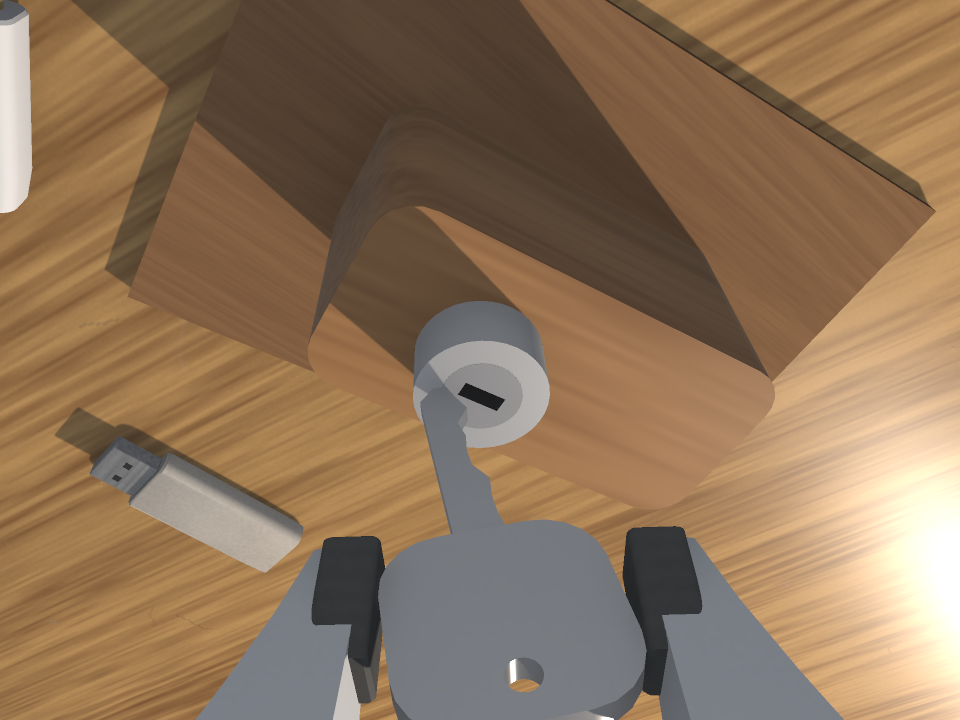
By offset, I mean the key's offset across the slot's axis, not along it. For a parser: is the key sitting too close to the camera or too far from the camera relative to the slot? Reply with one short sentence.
It is too close to the camera.
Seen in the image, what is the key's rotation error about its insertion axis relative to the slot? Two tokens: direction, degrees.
anticlockwise 32
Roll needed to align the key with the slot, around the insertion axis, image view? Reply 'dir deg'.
cw 32
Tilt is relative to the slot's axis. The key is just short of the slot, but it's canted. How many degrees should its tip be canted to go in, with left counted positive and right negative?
-9°
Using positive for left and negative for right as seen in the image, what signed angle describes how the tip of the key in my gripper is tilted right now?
9°
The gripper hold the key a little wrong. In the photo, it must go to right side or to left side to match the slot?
Right side
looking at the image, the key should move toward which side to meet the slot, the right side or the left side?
the right side
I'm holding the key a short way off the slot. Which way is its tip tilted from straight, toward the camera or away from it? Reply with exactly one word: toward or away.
away
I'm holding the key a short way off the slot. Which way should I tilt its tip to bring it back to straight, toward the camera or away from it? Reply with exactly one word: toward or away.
toward
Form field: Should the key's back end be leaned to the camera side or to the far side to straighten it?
The back end should be leaned 4° to the far side.
